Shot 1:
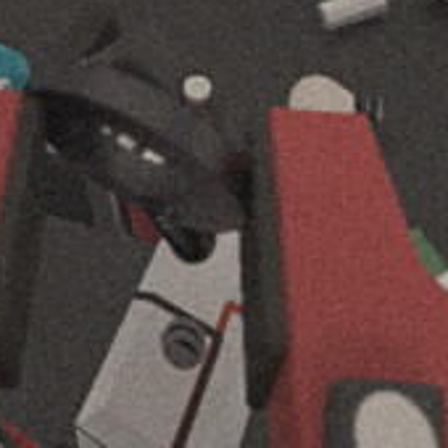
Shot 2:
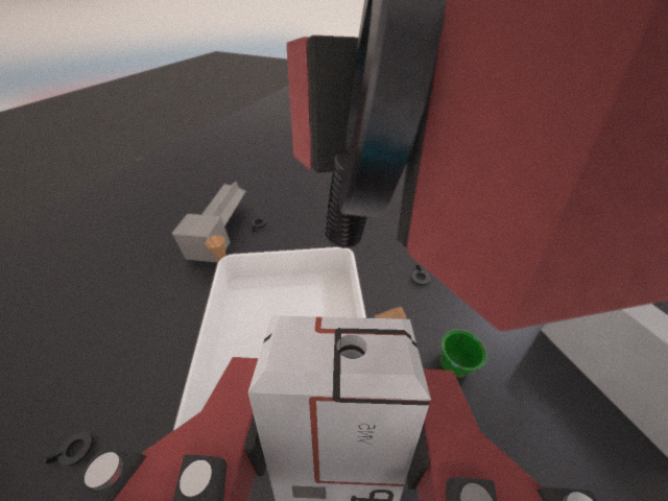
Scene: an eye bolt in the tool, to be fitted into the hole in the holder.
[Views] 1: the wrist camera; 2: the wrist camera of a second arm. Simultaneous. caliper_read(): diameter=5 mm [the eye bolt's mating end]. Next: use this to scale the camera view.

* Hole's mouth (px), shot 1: (183, 342)
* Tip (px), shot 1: (194, 239)
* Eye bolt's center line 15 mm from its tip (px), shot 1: (146, 164)
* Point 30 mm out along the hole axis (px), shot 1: (199, 228)
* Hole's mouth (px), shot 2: (352, 346)
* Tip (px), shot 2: (342, 234)
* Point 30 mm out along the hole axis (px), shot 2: (361, 173)
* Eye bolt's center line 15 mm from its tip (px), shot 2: (367, 122)
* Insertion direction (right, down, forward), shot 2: [0.00, 0.85, 0.52]
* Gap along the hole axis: 22 mm
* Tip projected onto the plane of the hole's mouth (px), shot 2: (340, 349)
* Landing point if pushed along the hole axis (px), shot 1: (184, 321)

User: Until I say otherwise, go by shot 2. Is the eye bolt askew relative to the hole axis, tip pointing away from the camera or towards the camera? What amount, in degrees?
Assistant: 18° away

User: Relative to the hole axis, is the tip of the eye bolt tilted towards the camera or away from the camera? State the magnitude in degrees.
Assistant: 18° away

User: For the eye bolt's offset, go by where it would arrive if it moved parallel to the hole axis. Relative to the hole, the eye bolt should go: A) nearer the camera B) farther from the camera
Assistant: B

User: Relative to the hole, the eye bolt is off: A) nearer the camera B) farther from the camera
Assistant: A

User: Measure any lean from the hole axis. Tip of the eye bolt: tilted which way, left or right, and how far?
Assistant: 8° to the left

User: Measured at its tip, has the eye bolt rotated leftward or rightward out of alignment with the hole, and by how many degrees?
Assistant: Leftward, 8°
